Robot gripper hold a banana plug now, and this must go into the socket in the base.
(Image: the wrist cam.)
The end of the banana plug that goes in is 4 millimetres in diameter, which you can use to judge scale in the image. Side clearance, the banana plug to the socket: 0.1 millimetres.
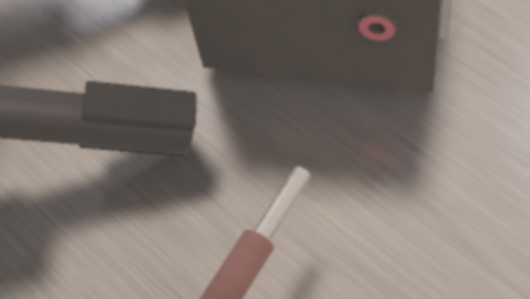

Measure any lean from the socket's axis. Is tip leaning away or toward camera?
toward
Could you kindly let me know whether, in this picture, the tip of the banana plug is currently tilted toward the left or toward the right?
The tip is tilted toward the right.
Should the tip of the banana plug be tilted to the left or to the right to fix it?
The tip should be tilted to the left.
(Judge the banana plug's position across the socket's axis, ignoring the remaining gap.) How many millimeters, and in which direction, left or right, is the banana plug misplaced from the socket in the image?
9.8 mm, left
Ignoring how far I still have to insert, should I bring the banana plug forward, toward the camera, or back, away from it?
I should bring it forward.
